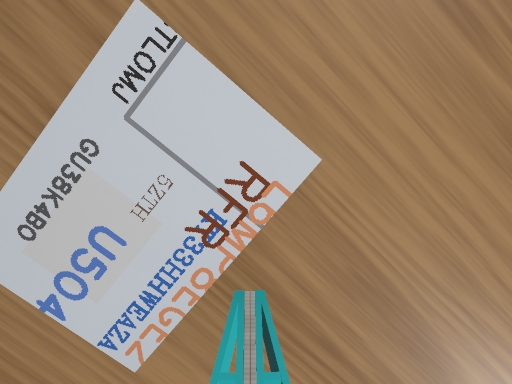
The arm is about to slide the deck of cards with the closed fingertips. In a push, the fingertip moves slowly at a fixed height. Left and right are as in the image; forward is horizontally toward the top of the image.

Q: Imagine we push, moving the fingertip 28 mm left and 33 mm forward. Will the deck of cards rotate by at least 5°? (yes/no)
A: no

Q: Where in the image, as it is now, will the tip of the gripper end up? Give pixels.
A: (168, 219)
